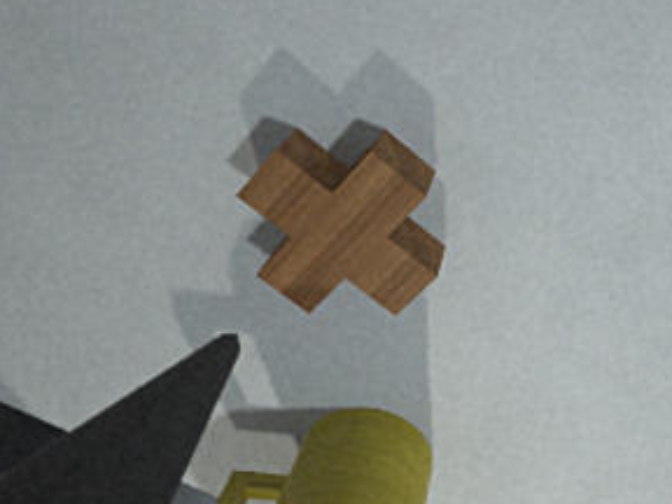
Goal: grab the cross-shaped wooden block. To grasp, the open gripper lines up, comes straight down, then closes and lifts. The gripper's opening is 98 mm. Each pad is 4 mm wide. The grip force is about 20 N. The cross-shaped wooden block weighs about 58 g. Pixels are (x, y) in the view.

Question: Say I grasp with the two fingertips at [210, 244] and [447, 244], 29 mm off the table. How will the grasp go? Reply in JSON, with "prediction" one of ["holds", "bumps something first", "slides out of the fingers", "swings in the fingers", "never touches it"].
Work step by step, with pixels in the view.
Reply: Way in: clear.
Between the pads: nothing. They close 5 mm short of it.
Answer: {"prediction": "never touches it"}
